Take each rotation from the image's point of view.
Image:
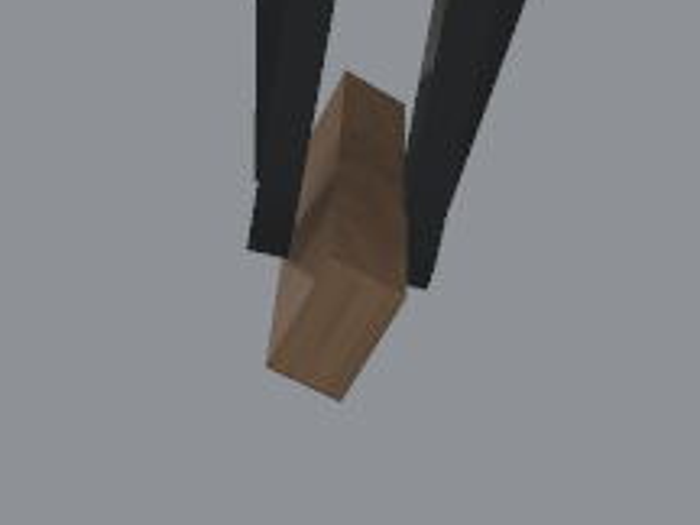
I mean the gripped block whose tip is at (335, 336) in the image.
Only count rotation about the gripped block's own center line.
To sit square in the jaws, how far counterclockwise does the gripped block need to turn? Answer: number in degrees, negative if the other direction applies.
16.3
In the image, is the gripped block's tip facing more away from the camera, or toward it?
toward
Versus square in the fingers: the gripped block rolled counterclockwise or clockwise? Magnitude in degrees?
clockwise, 16.3°
